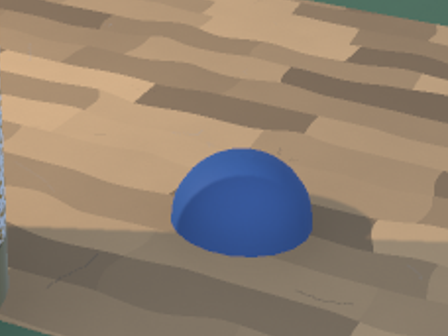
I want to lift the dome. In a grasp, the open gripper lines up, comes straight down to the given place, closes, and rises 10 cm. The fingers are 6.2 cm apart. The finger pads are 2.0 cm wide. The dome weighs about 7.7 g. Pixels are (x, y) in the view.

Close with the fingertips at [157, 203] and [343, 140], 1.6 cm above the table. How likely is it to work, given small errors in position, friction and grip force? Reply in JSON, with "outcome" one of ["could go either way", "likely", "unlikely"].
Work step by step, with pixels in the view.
Way in: clear.
The fingers overlap it by 0.3 cm from their tips.
They meet a corner or a slope.
That's too steep for friction to hold.
Answer: {"outcome": "unlikely"}
